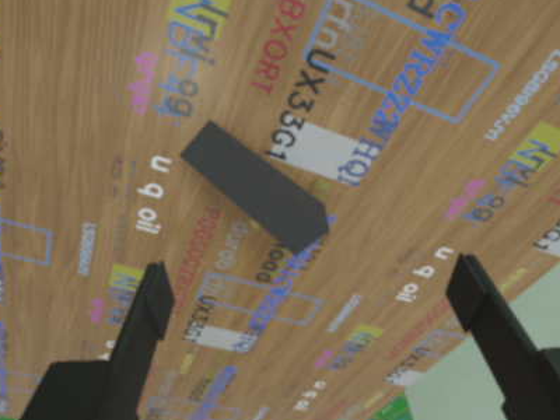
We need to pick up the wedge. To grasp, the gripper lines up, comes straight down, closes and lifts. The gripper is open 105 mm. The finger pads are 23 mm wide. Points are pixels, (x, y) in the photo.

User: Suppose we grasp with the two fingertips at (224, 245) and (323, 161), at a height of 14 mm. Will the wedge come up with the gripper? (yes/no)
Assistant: yes
